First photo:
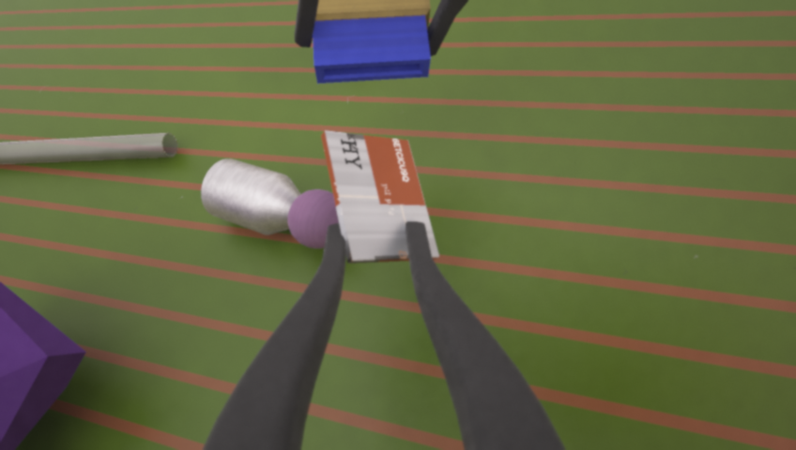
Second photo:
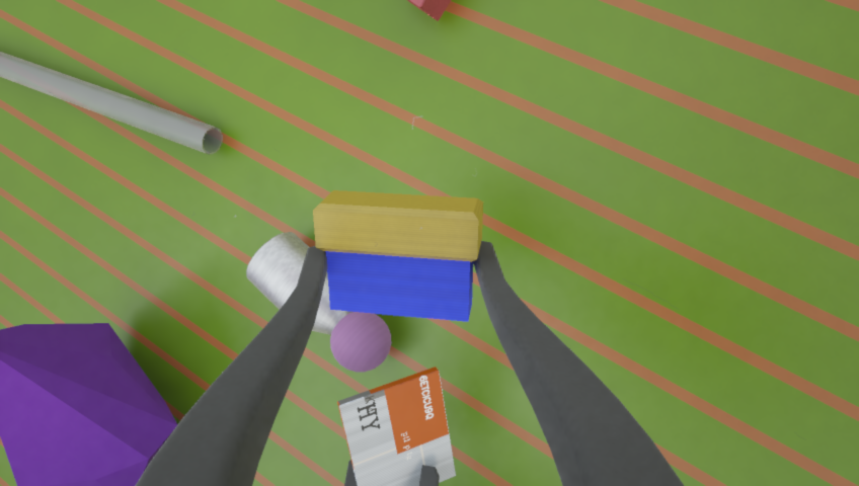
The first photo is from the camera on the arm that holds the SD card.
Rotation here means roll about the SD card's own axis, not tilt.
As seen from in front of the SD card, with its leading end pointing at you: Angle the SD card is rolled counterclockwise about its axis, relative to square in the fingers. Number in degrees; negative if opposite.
+32
